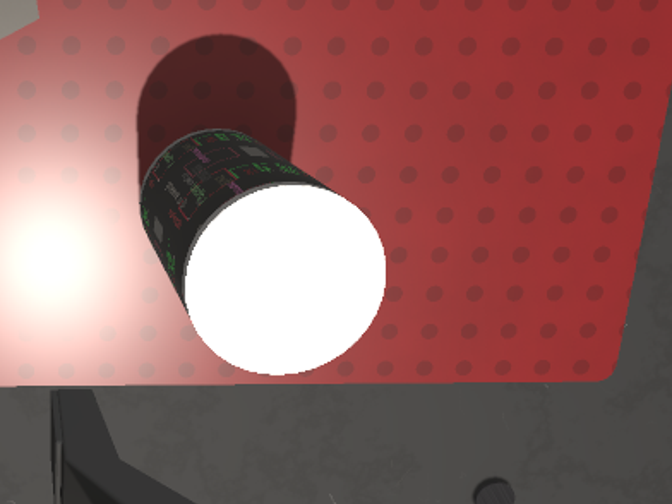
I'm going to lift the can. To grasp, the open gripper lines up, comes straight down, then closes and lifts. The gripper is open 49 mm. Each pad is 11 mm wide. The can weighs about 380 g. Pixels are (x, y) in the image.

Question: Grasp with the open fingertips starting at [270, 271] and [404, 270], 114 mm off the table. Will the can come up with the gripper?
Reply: No
